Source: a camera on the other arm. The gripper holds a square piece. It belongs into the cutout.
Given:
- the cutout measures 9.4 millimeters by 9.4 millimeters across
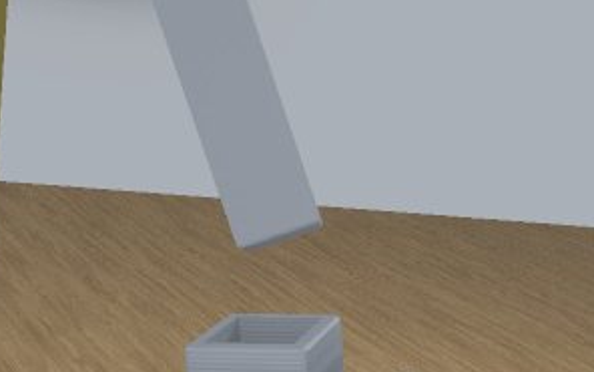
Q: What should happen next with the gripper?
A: Swing the square piece's rear end 14 deg right and 16 deg towards the camera, pivoting on its tip. Turn it 17 deg clockwise, as seen from its rear end. Shift the square piece 2.6 mm left. Then guide it straight in.
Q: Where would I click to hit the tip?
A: (282, 237)
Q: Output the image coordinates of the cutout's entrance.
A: (264, 329)
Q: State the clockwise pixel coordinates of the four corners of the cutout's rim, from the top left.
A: (203, 342), (238, 316), (322, 318), (293, 344)
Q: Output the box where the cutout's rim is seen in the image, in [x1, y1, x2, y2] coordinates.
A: [203, 316, 322, 344]
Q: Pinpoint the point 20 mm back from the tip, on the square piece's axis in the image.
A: (215, 42)
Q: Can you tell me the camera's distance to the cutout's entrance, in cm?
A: 11.6 cm
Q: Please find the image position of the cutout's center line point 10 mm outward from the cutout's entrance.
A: (255, 233)
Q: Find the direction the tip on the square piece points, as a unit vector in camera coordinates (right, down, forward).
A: [0.31, 0.95, 0.08]
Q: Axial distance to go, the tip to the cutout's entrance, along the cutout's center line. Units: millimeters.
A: 9.4 mm
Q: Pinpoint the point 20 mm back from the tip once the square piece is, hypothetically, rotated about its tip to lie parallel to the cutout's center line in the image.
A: (264, 27)
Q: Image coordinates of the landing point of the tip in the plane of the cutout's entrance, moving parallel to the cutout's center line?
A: (290, 328)
